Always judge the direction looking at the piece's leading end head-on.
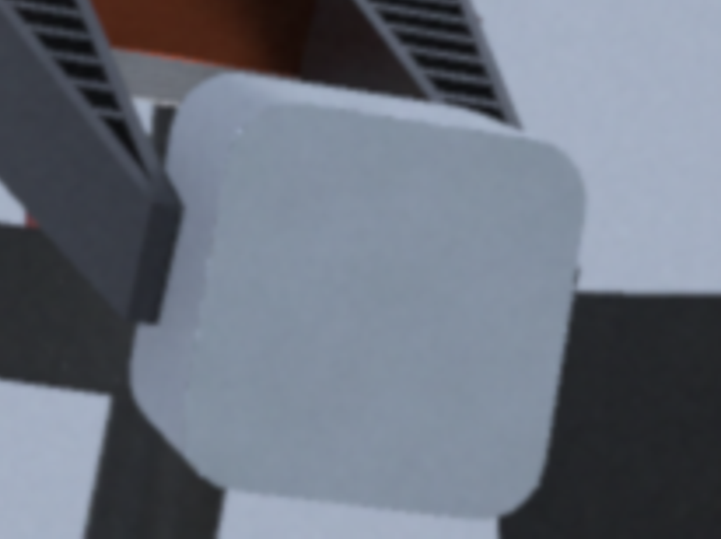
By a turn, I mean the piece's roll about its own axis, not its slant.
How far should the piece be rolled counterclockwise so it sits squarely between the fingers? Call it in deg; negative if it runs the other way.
0
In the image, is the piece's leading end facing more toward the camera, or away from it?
toward
